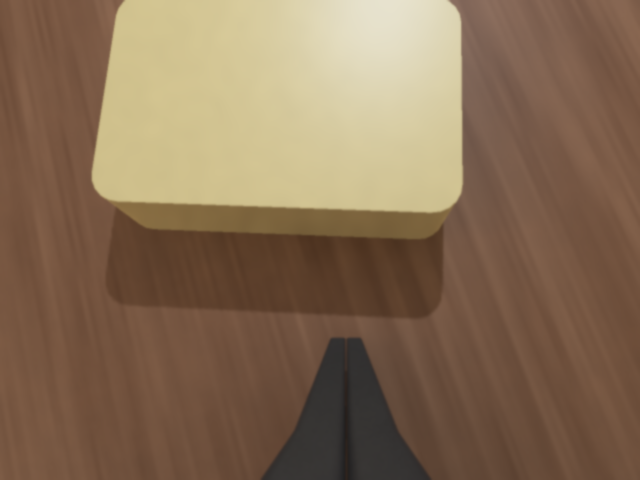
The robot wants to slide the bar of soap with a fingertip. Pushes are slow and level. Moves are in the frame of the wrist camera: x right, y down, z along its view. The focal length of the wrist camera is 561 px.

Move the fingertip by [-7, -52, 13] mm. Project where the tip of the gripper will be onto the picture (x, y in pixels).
[315, 139]

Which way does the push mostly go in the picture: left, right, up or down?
up

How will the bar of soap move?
It slides, and turns counterclockwise by about 10° (seen from above).
